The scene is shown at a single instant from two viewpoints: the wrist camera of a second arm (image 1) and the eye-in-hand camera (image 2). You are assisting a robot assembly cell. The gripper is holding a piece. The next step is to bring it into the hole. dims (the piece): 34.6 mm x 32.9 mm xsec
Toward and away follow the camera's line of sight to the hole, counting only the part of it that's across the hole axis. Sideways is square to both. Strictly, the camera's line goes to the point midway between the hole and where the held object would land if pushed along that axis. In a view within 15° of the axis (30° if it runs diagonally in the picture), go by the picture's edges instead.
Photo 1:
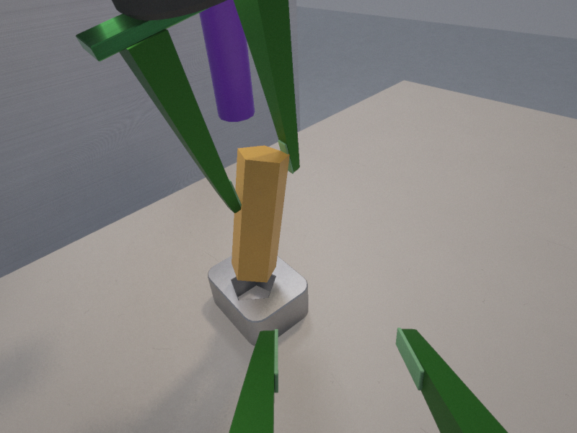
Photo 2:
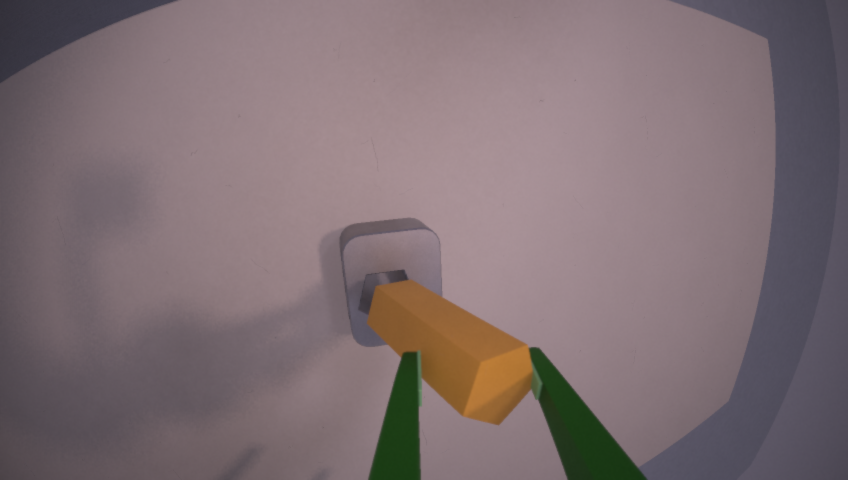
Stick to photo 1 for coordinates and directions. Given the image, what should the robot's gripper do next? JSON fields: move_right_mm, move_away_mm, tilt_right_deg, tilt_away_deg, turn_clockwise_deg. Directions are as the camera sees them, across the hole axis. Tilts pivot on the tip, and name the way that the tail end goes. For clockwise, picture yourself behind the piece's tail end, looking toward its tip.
{"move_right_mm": -1.6, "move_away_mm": -0.2, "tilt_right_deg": -11, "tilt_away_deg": -9, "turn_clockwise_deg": -3}

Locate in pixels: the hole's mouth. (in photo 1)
(253, 283)

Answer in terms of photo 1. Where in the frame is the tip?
(253, 269)

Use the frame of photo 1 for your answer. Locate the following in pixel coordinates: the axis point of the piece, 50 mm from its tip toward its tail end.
(258, 210)

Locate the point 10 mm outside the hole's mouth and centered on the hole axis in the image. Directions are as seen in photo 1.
(252, 274)

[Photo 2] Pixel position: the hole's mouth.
(387, 296)

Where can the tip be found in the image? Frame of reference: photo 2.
(395, 307)

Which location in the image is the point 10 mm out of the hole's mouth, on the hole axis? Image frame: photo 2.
(390, 303)

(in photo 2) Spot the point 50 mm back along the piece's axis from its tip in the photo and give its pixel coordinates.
(442, 344)

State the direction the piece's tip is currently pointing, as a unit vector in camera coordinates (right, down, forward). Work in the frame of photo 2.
[-0.48, -0.17, 0.86]

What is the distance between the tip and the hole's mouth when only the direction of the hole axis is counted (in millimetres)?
15.3 mm

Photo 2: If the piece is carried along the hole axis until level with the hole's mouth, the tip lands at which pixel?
(390, 297)

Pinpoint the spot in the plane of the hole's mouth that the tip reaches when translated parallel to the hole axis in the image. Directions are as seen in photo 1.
(255, 282)
